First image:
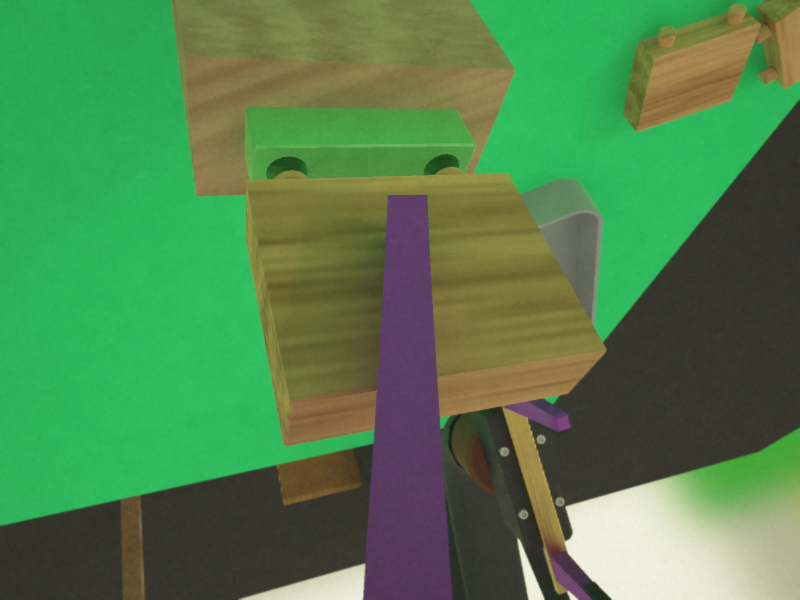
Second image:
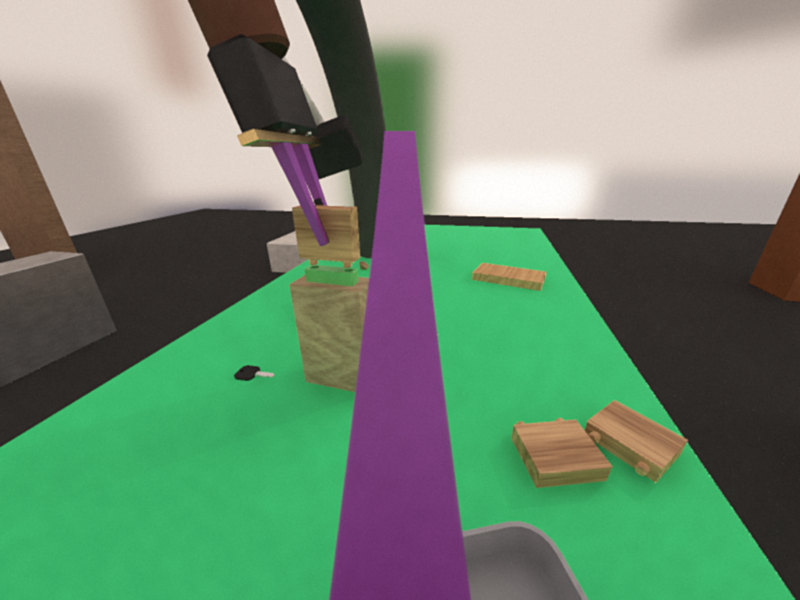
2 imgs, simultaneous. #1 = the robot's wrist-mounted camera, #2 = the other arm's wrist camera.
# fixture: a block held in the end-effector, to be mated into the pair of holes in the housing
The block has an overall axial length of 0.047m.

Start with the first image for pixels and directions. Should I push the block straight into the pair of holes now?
Yes. It's lined up and straight, so push it straight in.

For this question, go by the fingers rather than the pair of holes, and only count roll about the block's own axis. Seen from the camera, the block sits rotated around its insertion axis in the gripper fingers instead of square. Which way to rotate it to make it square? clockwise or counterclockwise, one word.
counterclockwise

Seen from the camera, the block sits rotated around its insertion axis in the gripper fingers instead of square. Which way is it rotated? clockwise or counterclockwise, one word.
clockwise
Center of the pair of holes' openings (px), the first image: (368, 170)
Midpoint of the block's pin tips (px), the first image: (371, 180)
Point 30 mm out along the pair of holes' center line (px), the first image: (413, 292)
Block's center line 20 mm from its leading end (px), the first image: (400, 259)
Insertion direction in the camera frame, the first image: [-0.29, -0.80, 0.53]
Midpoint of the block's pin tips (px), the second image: (330, 265)
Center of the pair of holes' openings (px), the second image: (330, 268)
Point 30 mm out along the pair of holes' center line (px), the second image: (326, 232)
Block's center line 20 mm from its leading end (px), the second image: (327, 241)
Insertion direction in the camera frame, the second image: [0.01, 0.91, 0.42]
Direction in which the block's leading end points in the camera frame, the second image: [0.02, 0.91, 0.41]
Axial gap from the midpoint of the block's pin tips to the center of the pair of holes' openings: 2.8 mm
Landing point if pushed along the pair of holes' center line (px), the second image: (330, 268)
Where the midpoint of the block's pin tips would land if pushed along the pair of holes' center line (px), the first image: (367, 170)
